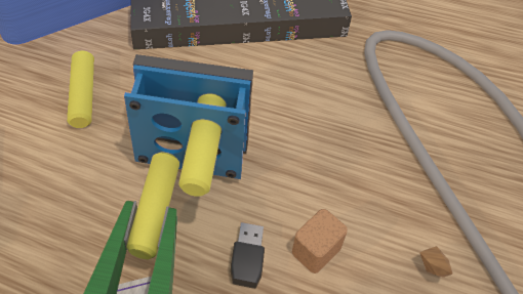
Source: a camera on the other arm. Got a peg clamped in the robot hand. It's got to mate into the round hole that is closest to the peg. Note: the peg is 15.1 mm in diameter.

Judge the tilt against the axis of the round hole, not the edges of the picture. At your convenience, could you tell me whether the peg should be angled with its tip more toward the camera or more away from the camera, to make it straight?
Away
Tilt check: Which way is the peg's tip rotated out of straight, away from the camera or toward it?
The tip is rotated 3° toward the camera.
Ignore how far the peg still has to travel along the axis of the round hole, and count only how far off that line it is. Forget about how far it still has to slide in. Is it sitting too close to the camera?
No
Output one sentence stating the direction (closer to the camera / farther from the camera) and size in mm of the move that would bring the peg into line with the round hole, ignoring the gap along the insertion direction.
Move it 2 mm closer to the camera.
